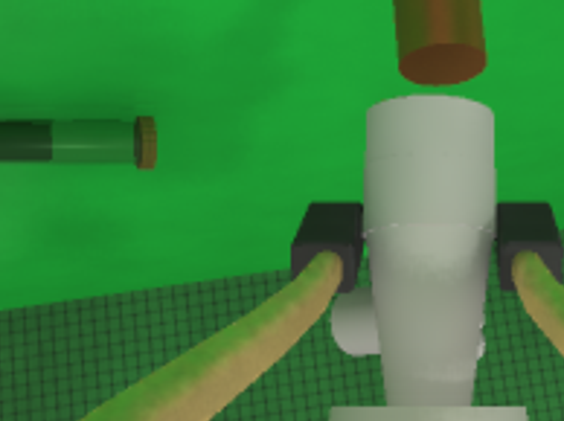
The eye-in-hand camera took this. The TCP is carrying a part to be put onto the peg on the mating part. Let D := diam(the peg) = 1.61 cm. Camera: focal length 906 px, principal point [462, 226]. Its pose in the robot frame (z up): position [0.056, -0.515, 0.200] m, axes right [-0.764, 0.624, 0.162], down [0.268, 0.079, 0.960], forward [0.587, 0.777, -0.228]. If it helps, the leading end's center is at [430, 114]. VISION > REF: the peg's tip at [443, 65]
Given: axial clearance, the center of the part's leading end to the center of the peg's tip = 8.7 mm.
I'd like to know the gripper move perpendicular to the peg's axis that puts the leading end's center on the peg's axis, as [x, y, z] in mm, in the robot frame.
[-3.4, 0.9, 0.1]
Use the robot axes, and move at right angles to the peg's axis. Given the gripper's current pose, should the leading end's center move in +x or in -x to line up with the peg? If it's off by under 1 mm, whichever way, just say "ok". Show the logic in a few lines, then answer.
Move right ≈ 3.2 mm, along [-0.78, 0.62, 0.07]
Move away from the camera ≈ -1.4 mm, along [0.63, 0.77, 0.08]
x: 3.2 × -0.78 + -1.4 × 0.63 = -3.4 mm
=> -x
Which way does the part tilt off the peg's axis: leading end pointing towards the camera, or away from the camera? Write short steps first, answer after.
If it were straight, the part would be seen about 65° from end-on
It's seen about 72° from end-on
Its back end leans 72 - 65 = 7° away from the camera, so its leading end points towards the camera
=> Towards
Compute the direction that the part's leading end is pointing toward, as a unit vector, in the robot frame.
[-0.15, 0.07, -0.99]
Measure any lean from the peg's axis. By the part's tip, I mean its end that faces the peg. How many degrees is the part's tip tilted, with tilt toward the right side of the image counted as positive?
5°
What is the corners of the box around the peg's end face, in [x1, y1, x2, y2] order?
[398, 43, 487, 86]
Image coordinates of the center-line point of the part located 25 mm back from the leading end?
[429, 252]
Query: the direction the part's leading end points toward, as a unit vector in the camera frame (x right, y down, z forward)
[0.00, -0.98, 0.19]
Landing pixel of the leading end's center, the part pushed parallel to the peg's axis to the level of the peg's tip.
[426, 71]
